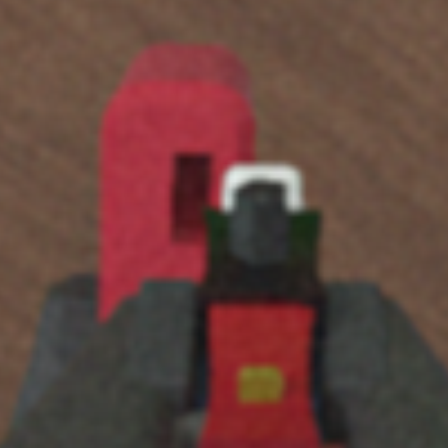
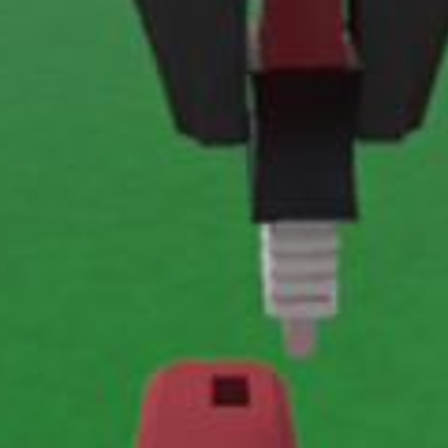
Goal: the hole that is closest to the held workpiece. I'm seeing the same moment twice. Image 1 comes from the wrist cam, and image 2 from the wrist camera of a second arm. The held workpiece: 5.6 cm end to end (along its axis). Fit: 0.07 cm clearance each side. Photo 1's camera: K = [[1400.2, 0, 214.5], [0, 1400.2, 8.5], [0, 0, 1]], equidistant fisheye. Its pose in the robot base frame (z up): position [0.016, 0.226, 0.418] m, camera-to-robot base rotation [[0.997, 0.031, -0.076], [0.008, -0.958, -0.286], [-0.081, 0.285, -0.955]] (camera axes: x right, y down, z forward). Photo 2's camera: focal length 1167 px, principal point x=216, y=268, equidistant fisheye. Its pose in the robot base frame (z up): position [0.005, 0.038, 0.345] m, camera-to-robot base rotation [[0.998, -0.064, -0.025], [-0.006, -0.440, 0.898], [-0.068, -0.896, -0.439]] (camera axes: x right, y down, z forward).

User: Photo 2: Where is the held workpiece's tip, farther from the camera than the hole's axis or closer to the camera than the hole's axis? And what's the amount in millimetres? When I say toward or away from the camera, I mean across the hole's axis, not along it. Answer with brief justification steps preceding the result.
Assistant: Photo 2: leading end at x=297, y=338, hole at x=230, y=390
Photo 1: leading end at x=262, y=208, hole at x=191, y=199
Let g be the gap along the axis, d the offset away from photo 2's camera, and s the offset to the right in photo 2
s ≈ 8.1 mm
In photo 2 it looks 6.2 mm out along the axis: 0.94 g + 0.35 d - 0.01 s = 6.2
In photo 1 it looks 0.0 mm out along the axis: 0.22 g - 0.97 d - 0.06 s = 0.0
Solving: g = 6.3 mm, d = 0.9 mm
So: Farther, 0.9 mm
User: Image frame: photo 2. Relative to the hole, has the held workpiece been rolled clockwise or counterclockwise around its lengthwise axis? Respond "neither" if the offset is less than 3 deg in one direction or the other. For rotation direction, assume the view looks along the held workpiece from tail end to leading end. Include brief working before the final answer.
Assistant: Across its leading end, its midline runs from x=286, y=339 to x=308, y=338
Matched to the hole, that would run from x=286, y=339 to x=308, y=338
So it's rolled about 0°
So: neither
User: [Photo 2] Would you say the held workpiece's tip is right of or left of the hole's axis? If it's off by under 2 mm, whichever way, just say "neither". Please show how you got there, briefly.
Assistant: Leading end at x=297, y=338, hole at x=230, y=390
Gap along the axis ≈ 6.4 mm
Pushed straight in, it lands at x=296, y=388
Its miss has a component of 66.1 px right
Scale that way ≈ 8.21 px/mm
Offset = 66.1 / 8.21 = 8.1 mm
So: Right
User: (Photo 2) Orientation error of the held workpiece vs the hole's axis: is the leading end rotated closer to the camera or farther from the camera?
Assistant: Farther
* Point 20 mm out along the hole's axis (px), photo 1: x=186, y=242
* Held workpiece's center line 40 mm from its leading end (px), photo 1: x=258, y=410
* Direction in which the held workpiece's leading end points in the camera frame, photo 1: [0.04, -0.31, 0.95]
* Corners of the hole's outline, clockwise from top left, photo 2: x=210, y=375, x=248, y=375, x=250, y=406, x=210, y=407
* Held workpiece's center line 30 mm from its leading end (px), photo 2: x=299, y=102
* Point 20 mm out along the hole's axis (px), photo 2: x=230, y=229
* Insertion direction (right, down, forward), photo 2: [0.00, 0.97, 0.25]
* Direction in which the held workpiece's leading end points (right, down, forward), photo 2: [0.02, 0.89, 0.46]
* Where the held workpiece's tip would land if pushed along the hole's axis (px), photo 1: x=260, y=195
